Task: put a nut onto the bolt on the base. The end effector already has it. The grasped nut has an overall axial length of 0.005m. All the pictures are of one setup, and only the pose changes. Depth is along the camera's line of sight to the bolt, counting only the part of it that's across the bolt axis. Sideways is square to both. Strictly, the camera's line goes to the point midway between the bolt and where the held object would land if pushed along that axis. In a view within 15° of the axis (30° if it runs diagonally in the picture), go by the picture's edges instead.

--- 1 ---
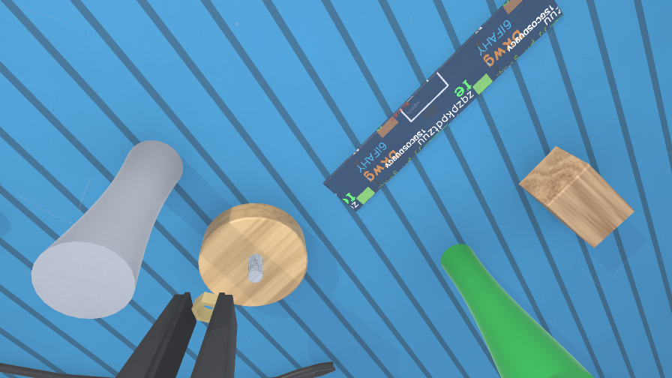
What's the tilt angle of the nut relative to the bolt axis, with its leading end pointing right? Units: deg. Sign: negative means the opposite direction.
8
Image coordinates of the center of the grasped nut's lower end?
(210, 302)
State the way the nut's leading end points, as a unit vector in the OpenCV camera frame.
[0.01, -0.50, 0.86]

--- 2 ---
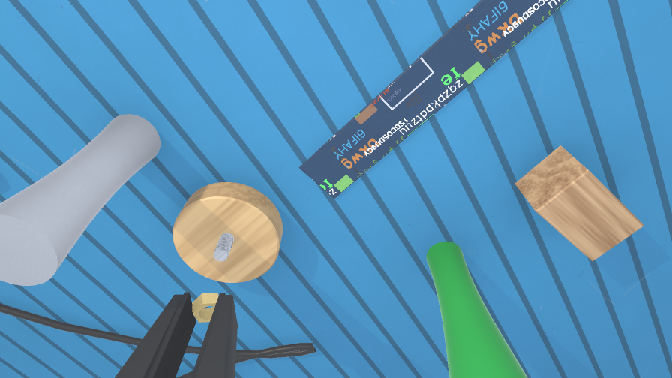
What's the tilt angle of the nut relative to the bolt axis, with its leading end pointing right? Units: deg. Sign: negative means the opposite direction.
-21
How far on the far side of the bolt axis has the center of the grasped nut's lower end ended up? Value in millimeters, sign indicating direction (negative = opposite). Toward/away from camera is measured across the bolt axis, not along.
4.0
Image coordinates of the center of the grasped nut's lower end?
(207, 301)
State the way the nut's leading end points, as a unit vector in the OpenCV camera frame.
[-0.33, -0.56, 0.76]

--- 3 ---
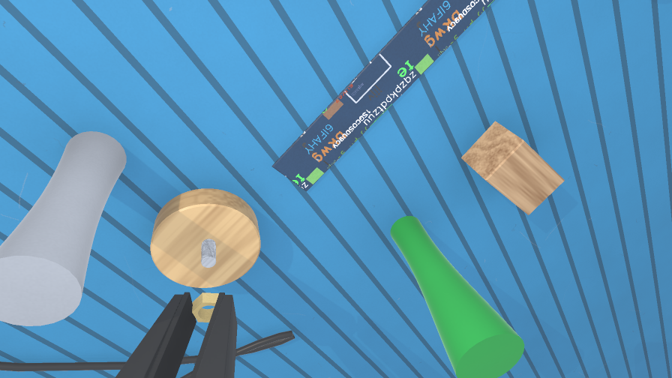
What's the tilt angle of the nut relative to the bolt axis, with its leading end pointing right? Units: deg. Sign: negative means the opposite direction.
0
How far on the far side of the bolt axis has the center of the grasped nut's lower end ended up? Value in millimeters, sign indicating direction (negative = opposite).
0.3
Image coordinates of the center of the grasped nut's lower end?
(208, 302)
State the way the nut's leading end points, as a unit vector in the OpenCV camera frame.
[-0.24, -0.51, 0.83]

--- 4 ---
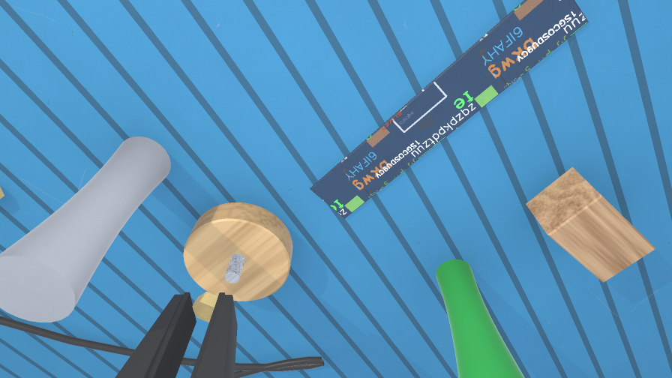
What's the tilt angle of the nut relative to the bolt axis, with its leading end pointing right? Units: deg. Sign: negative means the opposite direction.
12
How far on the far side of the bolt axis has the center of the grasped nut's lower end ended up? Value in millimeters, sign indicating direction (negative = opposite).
-2.4
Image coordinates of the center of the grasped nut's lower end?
(212, 302)
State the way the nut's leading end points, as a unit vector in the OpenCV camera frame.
[0.24, -0.53, 0.81]

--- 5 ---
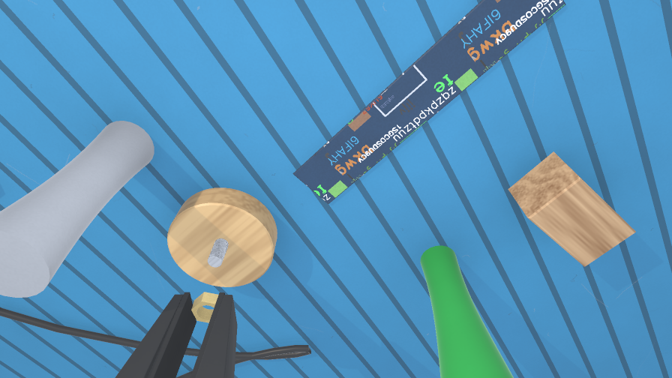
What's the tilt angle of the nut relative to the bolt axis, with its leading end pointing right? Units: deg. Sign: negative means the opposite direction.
-3
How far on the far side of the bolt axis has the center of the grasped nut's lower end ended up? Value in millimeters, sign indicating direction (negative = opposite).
0.2
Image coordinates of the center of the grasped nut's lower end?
(210, 302)
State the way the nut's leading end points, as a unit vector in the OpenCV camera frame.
[-0.05, -0.48, 0.87]

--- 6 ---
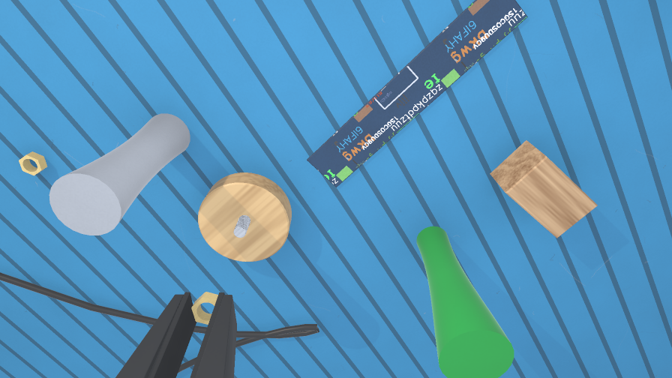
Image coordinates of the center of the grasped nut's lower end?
(210, 304)
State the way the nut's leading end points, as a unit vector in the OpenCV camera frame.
[-0.04, -0.20, 0.98]

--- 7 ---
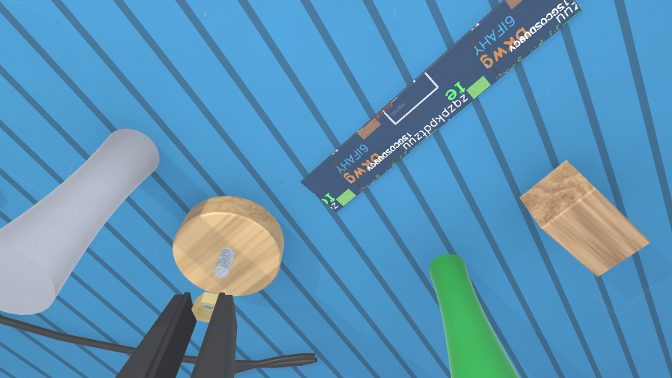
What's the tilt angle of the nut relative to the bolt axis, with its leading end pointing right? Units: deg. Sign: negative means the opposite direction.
0
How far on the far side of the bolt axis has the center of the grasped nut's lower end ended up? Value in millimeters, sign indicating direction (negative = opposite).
0.0
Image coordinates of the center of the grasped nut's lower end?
(210, 302)
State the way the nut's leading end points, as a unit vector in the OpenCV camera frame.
[0.01, -0.50, 0.86]

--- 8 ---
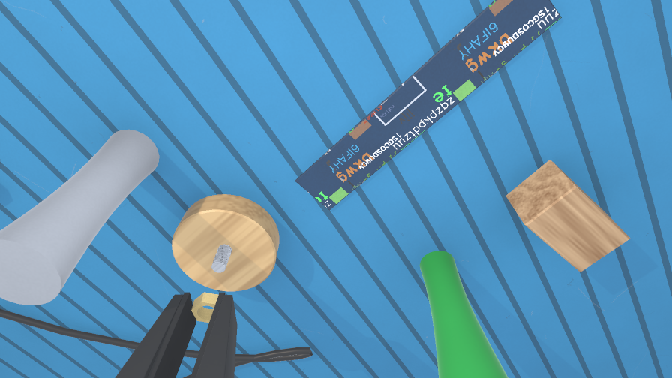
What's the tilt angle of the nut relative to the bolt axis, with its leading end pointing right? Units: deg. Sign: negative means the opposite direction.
-4
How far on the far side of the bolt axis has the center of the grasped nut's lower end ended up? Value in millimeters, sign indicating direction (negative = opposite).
-3.9
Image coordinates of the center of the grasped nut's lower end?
(209, 302)
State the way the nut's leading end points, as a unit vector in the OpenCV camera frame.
[-0.07, -0.51, 0.86]
